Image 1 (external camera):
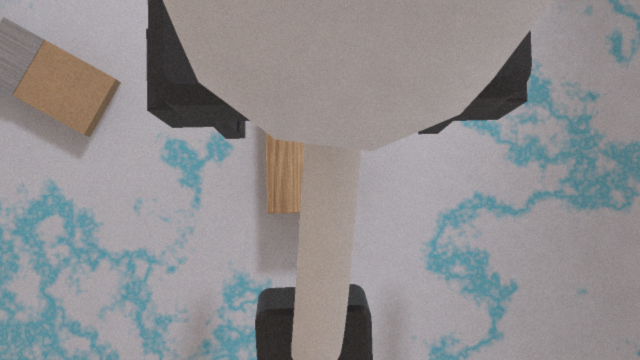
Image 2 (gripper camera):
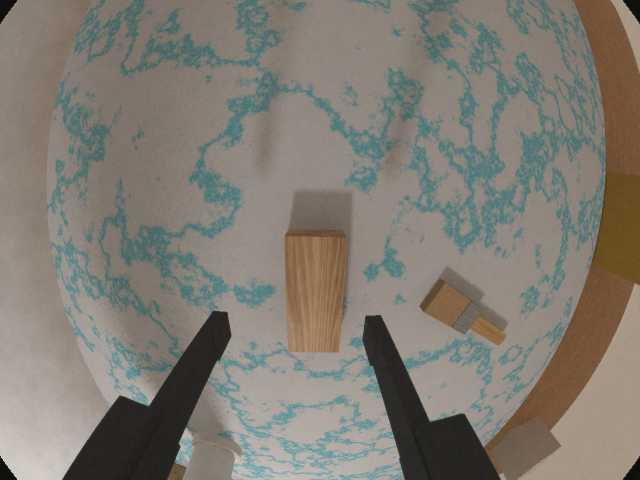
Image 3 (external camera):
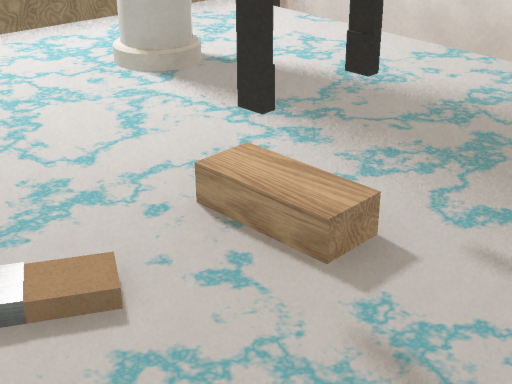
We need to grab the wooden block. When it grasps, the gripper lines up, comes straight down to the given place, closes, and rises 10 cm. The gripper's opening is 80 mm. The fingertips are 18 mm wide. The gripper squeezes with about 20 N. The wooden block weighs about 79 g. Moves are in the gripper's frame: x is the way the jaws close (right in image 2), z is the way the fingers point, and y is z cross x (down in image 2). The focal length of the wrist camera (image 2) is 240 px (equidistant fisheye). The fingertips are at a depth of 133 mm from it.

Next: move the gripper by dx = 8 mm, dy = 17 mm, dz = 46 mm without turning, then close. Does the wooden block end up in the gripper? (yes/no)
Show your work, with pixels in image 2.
Open fingertips: (259, 311) and (360, 312)
Their height above the table: 34 mm
Way in: clear.
Between the pads: nothing. They close 6 mm short of it.
Answer: no
